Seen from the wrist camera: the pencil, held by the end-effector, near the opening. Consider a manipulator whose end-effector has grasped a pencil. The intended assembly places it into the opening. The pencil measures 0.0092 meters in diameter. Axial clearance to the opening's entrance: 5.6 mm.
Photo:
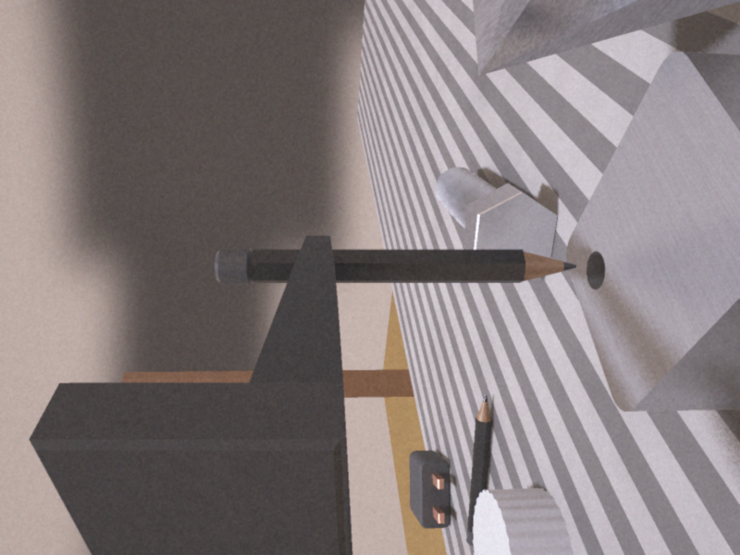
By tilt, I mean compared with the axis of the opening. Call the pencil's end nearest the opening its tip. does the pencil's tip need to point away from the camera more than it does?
yes

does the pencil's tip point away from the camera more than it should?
no

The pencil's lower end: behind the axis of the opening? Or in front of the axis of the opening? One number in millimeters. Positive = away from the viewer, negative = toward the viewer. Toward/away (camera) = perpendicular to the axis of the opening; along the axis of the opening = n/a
-1

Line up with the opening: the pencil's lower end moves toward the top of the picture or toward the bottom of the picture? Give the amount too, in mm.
down, 1 mm

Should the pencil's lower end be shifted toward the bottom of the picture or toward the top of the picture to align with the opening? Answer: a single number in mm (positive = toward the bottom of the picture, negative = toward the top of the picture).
1
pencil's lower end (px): (575, 266)
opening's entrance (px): (595, 270)
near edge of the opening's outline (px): (605, 270)
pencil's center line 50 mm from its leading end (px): (377, 266)
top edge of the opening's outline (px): (595, 251)
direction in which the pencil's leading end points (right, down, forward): [1.00, 0.00, 0.00]
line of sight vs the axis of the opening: 63 degrees
